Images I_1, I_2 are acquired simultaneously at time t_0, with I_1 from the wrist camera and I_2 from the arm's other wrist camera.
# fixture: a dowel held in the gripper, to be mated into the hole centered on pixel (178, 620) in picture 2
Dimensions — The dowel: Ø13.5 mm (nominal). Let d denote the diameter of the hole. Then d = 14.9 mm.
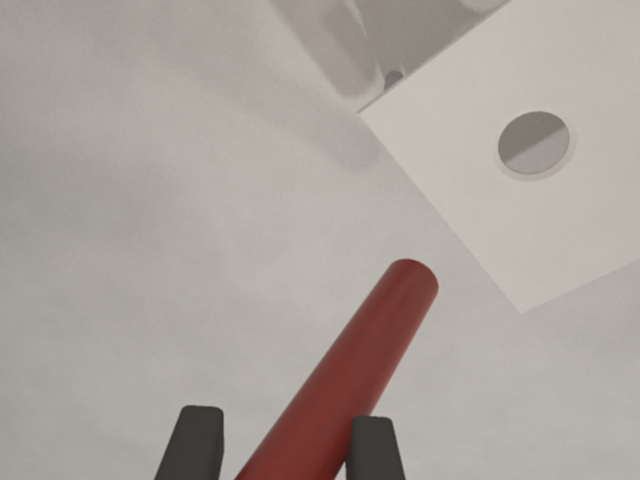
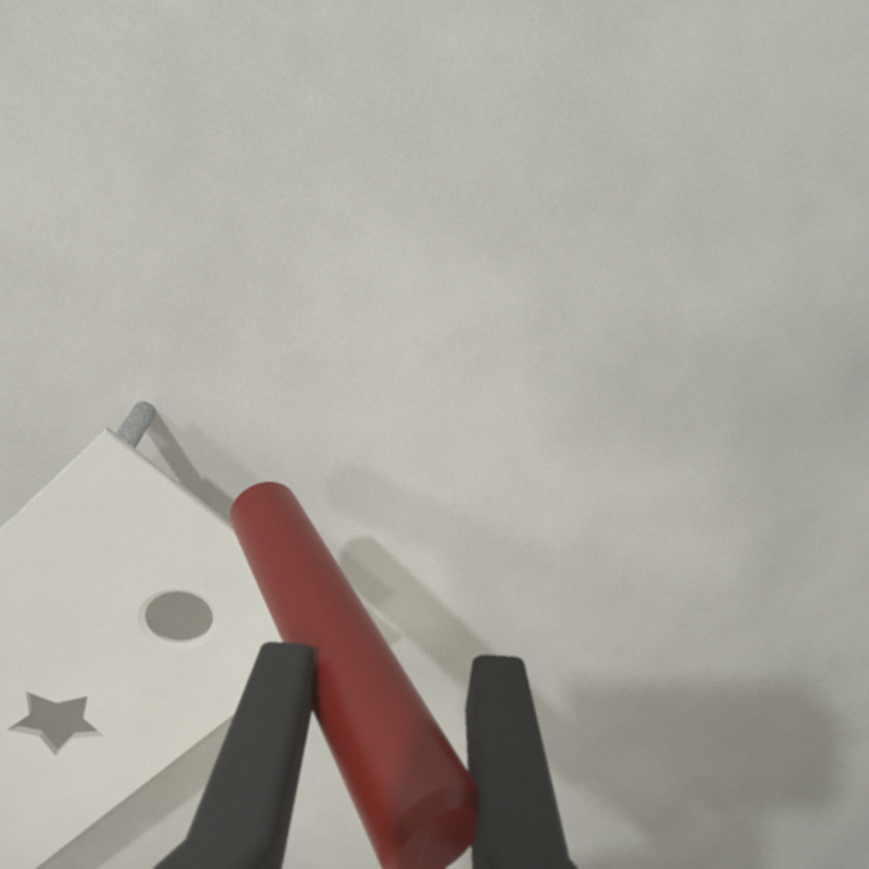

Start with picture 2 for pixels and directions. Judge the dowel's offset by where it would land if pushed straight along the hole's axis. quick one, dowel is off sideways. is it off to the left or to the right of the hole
to the right
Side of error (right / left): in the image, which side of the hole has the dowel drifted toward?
Right
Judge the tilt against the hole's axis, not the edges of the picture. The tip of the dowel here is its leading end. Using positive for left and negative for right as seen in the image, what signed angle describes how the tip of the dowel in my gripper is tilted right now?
19°
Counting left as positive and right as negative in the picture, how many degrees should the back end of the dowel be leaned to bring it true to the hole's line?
19°
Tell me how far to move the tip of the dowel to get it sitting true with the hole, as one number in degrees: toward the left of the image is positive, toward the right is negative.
-19°
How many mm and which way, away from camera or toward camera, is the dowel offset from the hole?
39 mm toward the camera.
